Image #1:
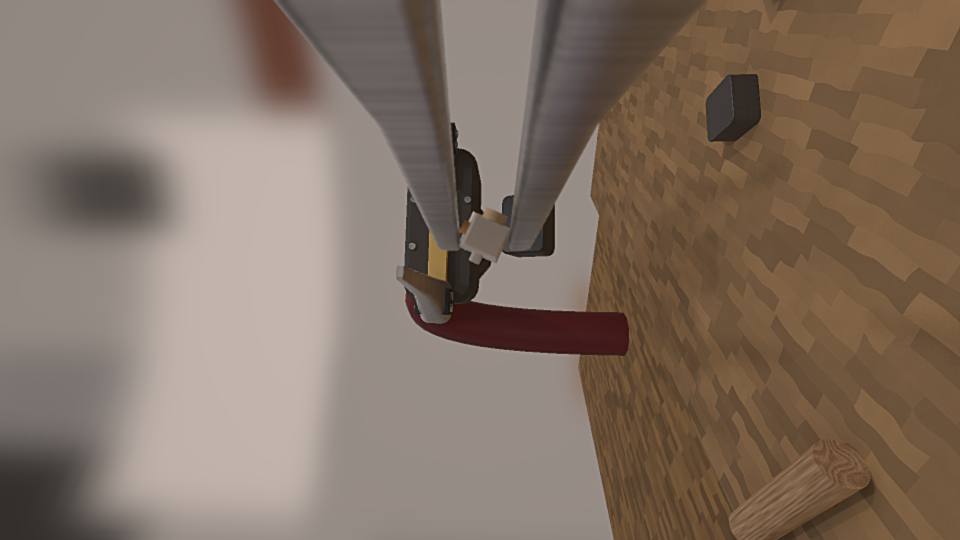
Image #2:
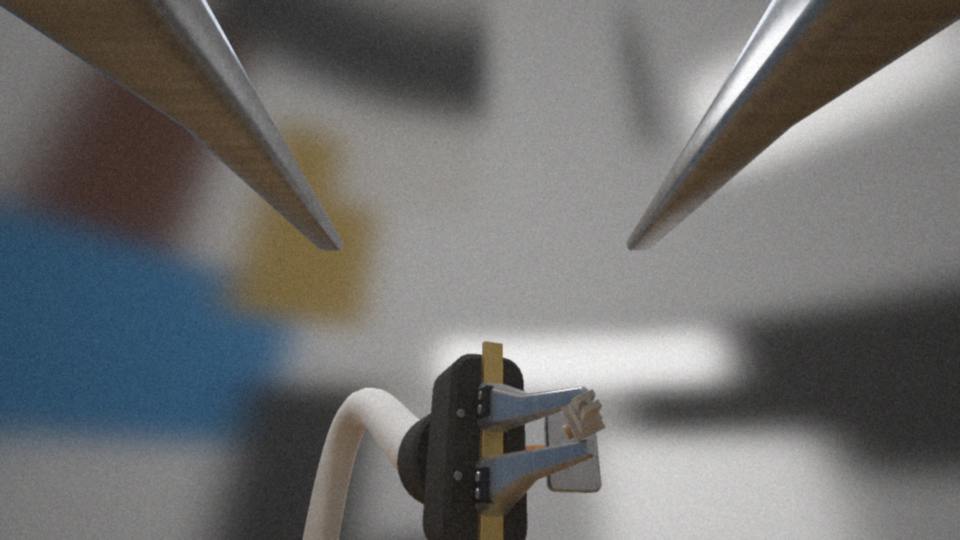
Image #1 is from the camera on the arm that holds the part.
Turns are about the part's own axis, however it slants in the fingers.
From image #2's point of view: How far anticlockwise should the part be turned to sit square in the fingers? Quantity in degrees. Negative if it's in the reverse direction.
-25
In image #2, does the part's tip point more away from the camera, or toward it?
Toward
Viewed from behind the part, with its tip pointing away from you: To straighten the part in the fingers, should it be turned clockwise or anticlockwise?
Anticlockwise
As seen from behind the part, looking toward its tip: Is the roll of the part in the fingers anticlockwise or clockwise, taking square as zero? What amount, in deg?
25 deg clockwise
